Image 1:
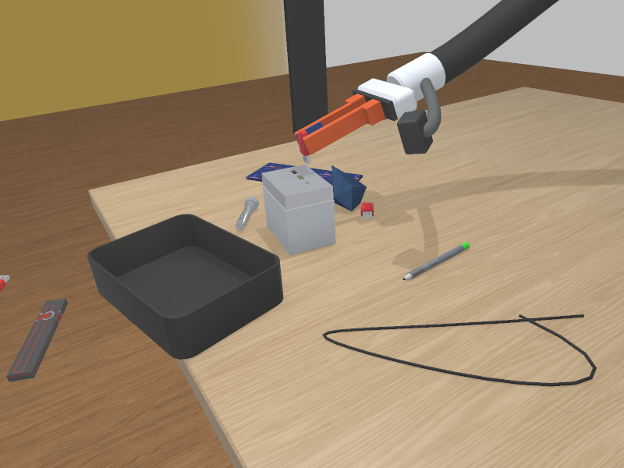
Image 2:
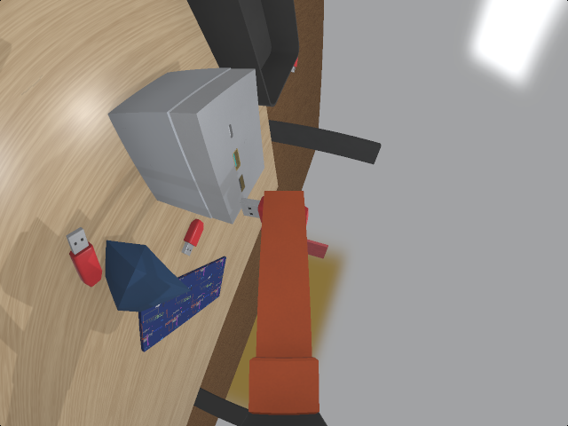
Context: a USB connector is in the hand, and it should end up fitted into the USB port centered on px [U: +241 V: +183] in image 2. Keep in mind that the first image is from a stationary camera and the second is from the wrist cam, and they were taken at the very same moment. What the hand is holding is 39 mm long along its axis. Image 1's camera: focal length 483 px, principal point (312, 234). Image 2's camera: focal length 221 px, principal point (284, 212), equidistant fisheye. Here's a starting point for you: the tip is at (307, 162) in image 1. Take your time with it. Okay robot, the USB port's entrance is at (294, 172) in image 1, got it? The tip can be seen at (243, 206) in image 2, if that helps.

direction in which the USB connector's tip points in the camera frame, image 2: [-0.97, -0.16, 0.19]
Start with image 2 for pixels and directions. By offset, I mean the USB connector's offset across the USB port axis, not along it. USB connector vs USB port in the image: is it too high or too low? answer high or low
low
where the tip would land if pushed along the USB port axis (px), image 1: (307, 169)
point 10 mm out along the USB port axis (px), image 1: (293, 164)
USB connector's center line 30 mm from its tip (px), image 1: (304, 139)
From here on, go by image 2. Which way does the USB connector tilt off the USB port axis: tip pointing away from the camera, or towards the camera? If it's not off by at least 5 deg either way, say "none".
none
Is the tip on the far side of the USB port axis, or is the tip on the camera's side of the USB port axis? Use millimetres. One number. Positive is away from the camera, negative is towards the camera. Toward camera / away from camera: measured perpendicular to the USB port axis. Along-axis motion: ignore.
-10
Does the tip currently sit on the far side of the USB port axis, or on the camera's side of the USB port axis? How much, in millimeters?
camera's side, 10 mm
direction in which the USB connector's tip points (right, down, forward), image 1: [0.11, 0.84, 0.53]
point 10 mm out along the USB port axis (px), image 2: (255, 186)
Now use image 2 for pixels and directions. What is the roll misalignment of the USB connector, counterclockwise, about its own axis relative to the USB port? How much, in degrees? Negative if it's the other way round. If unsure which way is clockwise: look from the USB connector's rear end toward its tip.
0
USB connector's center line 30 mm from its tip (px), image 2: (291, 214)
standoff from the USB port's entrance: 9 mm
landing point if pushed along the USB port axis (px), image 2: (229, 203)
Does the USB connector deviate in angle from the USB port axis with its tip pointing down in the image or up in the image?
down
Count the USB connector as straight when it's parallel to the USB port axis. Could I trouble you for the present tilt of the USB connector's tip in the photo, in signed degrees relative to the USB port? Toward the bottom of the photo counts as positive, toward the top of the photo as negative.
+6°
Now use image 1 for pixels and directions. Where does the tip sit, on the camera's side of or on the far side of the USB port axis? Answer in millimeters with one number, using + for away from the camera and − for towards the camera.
6
